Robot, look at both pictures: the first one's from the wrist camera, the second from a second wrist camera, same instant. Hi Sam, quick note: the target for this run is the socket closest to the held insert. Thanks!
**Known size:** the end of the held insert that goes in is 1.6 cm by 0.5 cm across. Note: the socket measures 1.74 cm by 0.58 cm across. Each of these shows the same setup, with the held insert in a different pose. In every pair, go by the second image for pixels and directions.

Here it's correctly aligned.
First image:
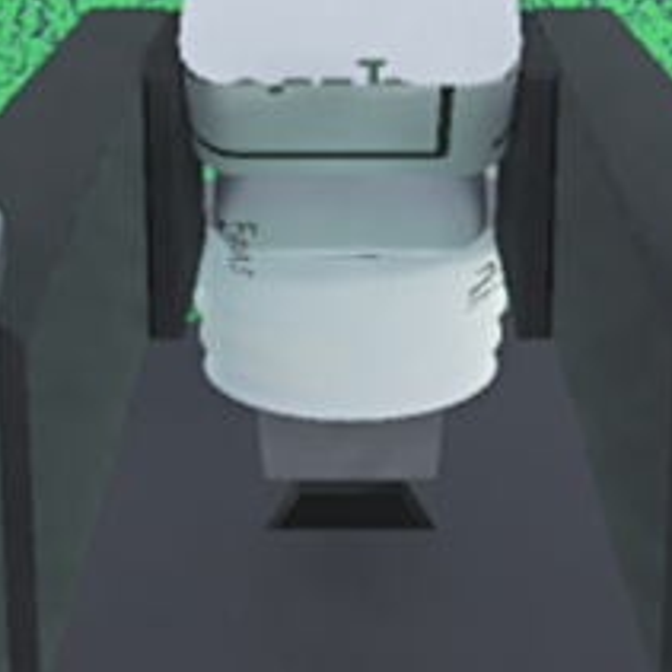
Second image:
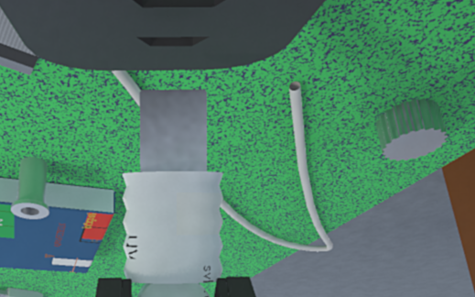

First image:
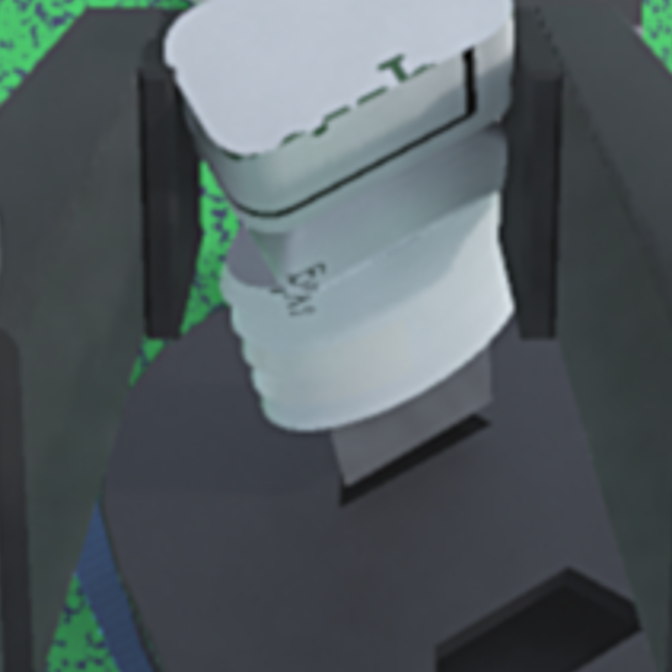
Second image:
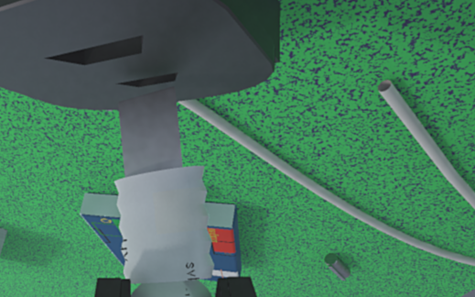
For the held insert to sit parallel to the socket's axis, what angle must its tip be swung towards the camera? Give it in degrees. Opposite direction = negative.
3.3

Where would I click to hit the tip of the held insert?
[150, 96]

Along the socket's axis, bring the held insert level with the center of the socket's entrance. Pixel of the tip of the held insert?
[149, 81]

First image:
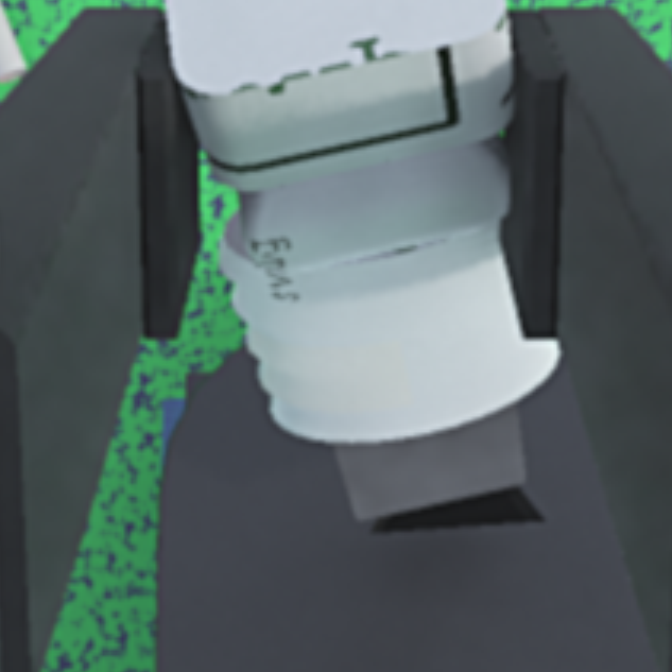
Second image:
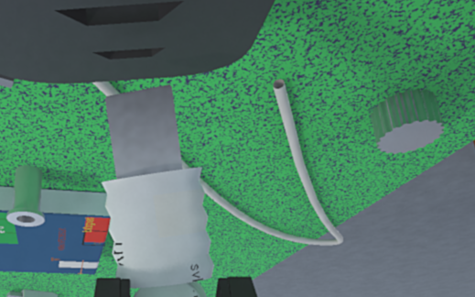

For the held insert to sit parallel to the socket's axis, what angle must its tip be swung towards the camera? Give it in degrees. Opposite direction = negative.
-2.1

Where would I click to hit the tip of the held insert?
[139, 92]

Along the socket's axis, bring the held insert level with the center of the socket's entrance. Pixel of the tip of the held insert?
[137, 51]

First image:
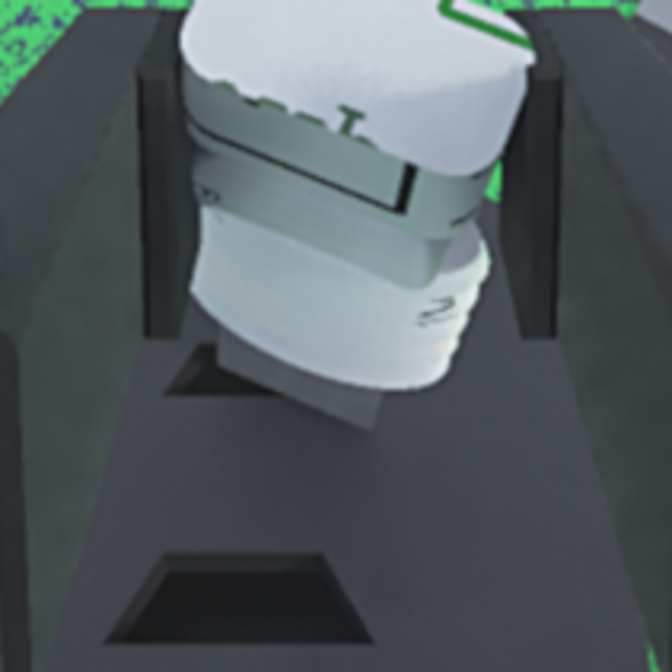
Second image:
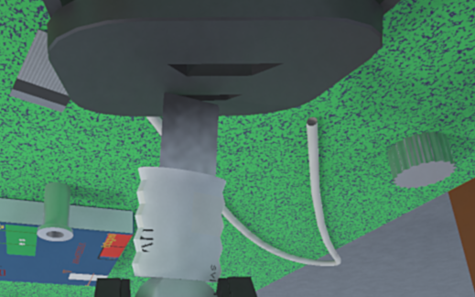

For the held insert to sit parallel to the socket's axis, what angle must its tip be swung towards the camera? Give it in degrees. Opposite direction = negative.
9.0

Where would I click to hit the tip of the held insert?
[187, 101]

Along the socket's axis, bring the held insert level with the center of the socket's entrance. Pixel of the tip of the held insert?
[187, 96]
